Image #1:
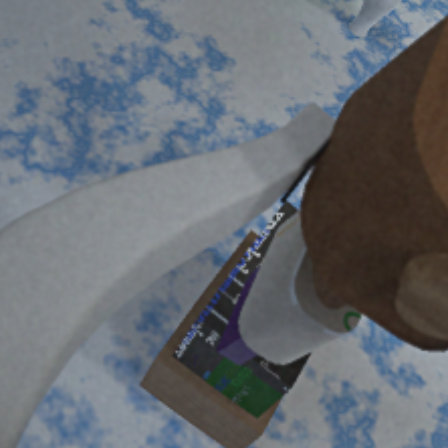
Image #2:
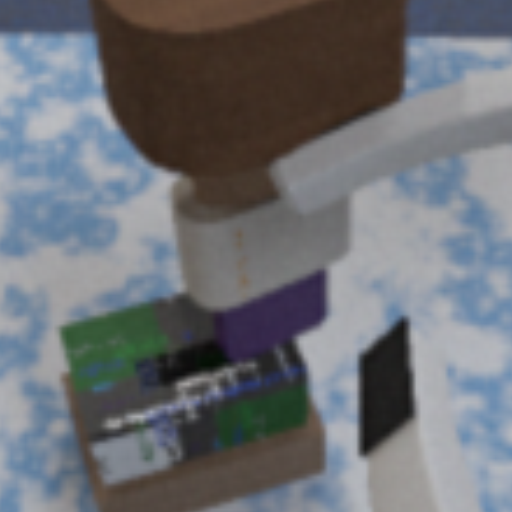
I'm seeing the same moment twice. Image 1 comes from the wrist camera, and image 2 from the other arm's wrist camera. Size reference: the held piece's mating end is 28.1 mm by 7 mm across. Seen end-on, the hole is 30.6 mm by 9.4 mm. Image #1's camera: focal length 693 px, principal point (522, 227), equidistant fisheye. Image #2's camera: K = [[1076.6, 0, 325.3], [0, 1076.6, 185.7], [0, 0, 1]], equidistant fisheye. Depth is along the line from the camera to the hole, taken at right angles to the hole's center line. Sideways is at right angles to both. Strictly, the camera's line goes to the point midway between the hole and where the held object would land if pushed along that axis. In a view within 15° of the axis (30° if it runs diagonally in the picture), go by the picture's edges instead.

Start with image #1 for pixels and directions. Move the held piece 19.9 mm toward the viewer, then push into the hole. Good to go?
No. That move goes the wrong way. Swing the held piece's back end 9° to the left, pivoting on its tip. Turn it 10° clockwise, as seen from its back end. Shift the held piece 19.9 mm away from the viewer. Then push it straight in.
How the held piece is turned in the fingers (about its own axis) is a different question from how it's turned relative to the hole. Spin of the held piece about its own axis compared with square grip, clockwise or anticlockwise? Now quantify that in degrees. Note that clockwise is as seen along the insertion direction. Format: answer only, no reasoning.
Anticlockwise, 10°
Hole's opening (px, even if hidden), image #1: (271, 285)
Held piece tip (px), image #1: (239, 321)
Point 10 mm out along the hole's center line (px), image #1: (284, 269)
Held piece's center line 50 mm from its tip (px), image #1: (337, 256)
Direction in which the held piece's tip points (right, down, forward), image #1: [-0.74, 0.39, 0.54]
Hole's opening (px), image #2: (196, 360)
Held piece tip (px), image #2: (273, 337)
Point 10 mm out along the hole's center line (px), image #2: (193, 339)
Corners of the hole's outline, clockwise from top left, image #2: (133, 361), (248, 328), (260, 358), (143, 392)
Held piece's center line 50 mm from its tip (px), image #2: (262, 185)
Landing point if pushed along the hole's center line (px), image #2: (274, 344)
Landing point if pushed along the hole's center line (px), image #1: (235, 326)
